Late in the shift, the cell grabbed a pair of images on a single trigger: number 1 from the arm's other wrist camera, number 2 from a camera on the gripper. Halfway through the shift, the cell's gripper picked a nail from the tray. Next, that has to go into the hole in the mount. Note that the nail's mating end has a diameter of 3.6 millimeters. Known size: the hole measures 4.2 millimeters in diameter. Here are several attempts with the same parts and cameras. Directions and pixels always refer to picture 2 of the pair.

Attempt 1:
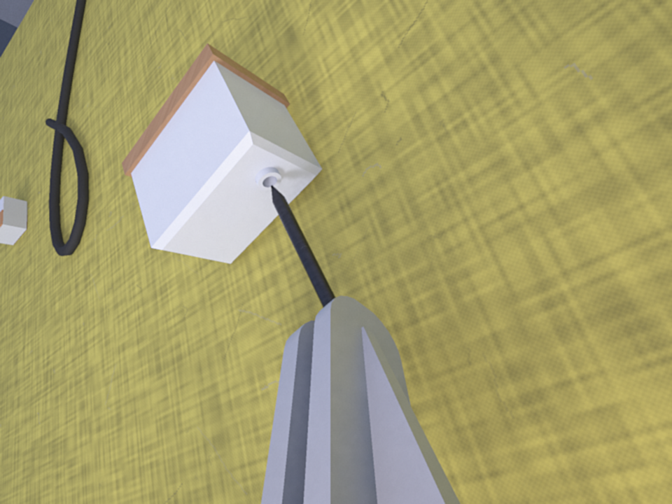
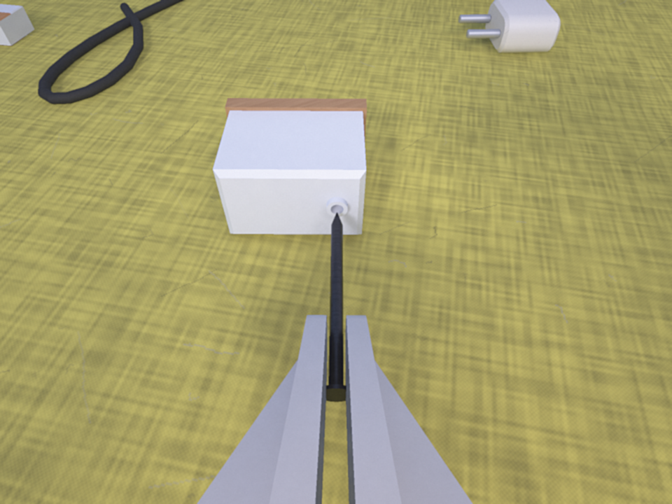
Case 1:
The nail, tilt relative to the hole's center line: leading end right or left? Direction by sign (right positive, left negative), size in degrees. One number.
0.0

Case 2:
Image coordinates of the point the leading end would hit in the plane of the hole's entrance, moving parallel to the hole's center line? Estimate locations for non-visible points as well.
(337,209)

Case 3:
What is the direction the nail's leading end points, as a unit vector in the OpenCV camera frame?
[0.01, -0.77, 0.64]

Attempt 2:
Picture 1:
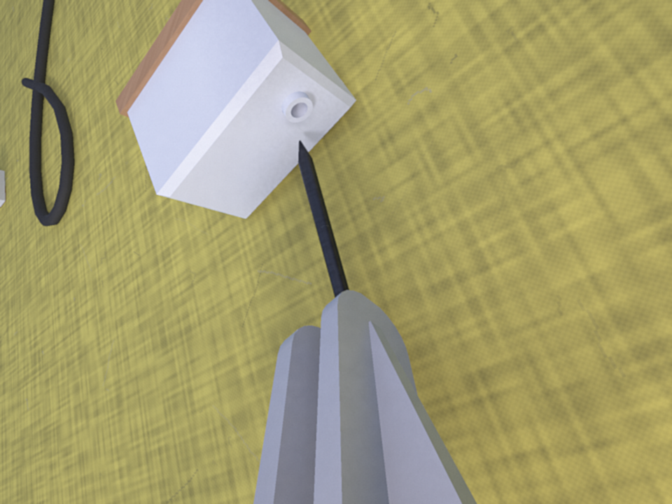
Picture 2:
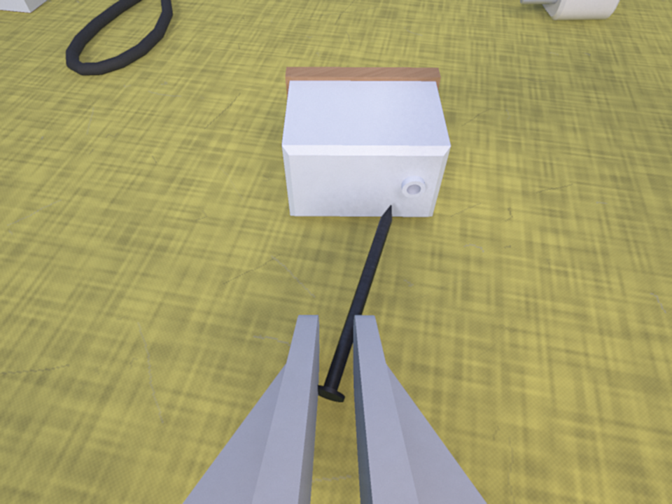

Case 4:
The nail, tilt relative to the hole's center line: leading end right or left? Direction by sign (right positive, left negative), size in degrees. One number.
18.7

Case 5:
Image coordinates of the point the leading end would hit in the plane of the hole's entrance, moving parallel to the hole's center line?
(390,203)

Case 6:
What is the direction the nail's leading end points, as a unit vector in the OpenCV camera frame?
[0.31, -0.81, 0.50]

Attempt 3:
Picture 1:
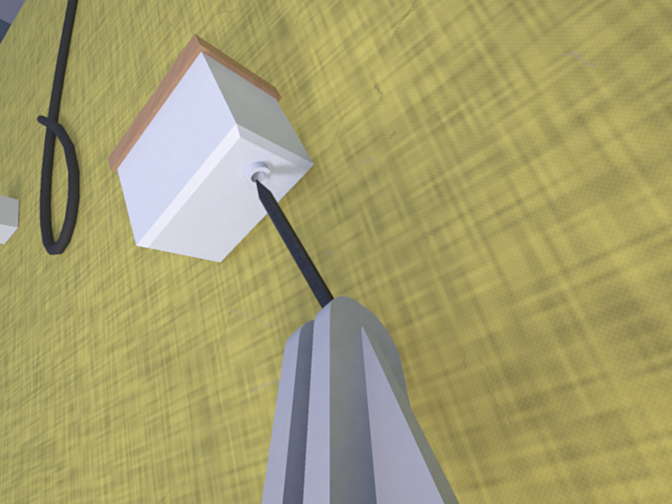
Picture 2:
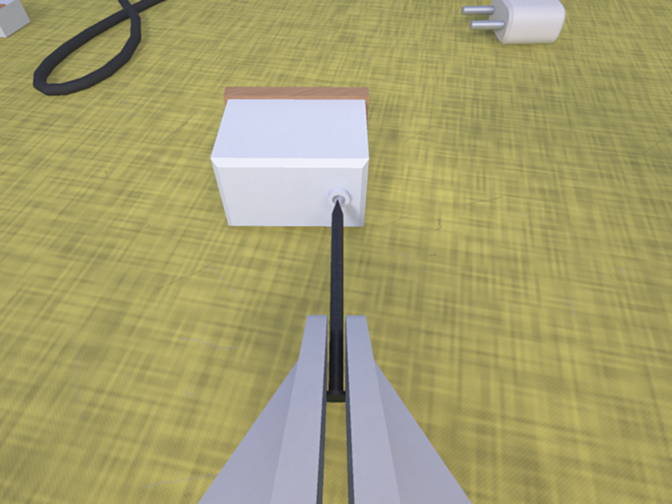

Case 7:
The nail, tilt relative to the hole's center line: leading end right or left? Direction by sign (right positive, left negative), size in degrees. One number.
0.2

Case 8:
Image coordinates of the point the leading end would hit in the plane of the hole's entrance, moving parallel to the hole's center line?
(337,197)

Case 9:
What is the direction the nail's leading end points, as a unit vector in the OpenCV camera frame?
[0.01, -0.85, 0.53]
